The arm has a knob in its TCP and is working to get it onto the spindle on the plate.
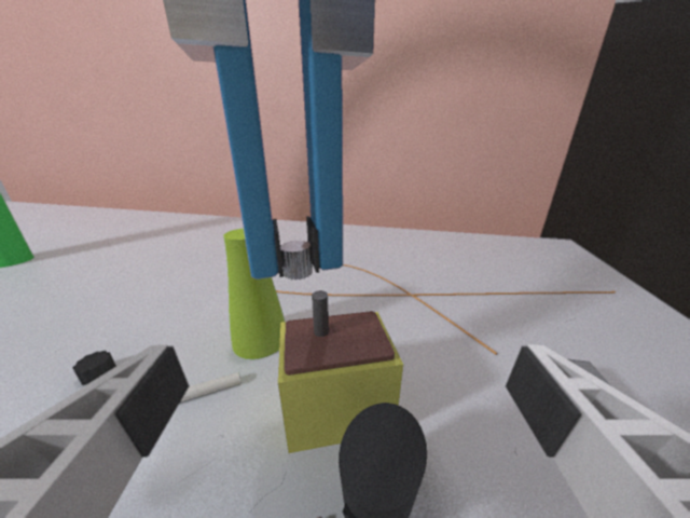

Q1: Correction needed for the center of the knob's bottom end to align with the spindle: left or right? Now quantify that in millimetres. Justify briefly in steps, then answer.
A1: Bottom at (298, 272), spindle at (319, 294)
Gap along the axis ≈ 13.5 mm
Pushed straight on, it lands at (300, 295)
Its miss has a component of 19.7 px left
Scale that way ≈ 1.9 px/mm
Offset = 19.7 / 1.9 = 10.4 mm
Answer: 10.4 mm right
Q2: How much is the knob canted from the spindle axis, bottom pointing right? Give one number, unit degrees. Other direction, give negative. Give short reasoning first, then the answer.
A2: Bottom at (298, 272)
10 mm back along its center line: (296, 255)
If it were straight, that would be at (296, 254)
The difference has a component of 0.4 px left
At about 2.06 px/mm, that's 0.4 / 2.06 = 0.2 mm
Its tail end leans asin(0.2 / 10) = 1° that way, so its bottom points right
Answer: 1
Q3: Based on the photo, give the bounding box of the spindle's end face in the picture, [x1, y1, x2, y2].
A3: [311, 290, 327, 299]
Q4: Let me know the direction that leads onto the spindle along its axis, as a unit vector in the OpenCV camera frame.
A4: [0.00, 0.91, 0.42]
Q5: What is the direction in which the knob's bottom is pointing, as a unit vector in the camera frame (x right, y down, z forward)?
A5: [0.02, 0.91, 0.42]
